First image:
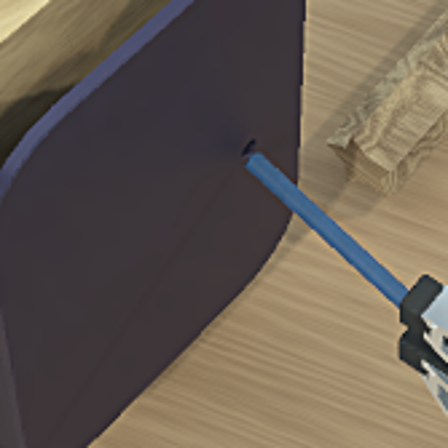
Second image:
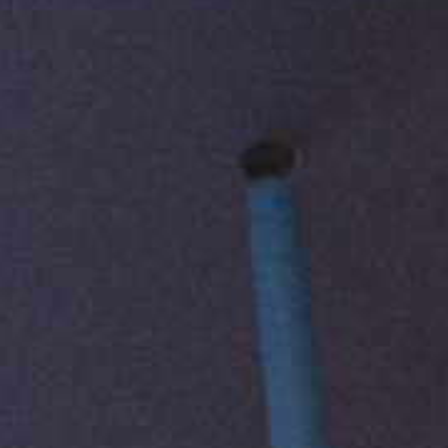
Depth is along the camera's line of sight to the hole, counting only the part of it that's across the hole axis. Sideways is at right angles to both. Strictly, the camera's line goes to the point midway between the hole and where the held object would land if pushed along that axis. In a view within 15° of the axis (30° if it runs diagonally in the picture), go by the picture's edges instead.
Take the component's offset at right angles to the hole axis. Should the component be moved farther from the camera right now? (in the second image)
No
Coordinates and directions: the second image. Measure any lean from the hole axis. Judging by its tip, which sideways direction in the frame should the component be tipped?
Right
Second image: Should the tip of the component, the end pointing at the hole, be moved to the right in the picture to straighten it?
Yes
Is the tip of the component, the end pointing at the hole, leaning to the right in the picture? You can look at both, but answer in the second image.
No
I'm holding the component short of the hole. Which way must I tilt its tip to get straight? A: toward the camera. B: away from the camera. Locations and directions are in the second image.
B
